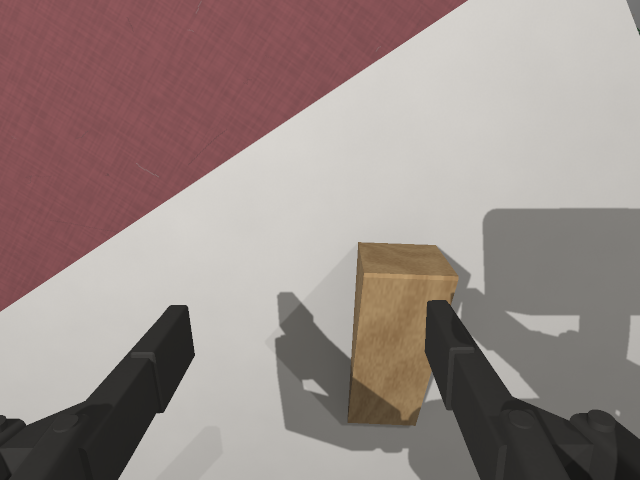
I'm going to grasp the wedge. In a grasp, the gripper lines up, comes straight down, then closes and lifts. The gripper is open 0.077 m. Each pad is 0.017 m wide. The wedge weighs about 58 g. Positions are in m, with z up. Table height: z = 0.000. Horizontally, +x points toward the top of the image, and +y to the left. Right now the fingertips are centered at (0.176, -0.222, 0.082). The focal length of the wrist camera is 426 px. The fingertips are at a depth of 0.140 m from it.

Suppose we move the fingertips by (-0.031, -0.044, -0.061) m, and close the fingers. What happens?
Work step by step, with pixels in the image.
Open fingertips: (326, 324) and (485, 321)
Their height above the table: 0.021 m
Way in: clear.
The fingers overlap it by 0.012 m from their tips.
Width at the pads: 0.039 m
Once gripped, the pads press on it head-on.
Weight: about 58 g
Center of mass: (394, 325), 0.006 m horizontally from the middle of where it's gripped
The pads can hold that.
Answer: It's held firmly, and lifts cleanly.

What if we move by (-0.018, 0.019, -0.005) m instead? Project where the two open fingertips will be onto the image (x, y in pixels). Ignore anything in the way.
(148, 368) and (364, 365)

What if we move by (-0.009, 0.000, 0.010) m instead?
(185, 371) and (430, 368)

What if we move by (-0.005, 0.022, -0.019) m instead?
(150, 316) and (353, 312)

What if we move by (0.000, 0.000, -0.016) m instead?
(205, 308) and (416, 305)
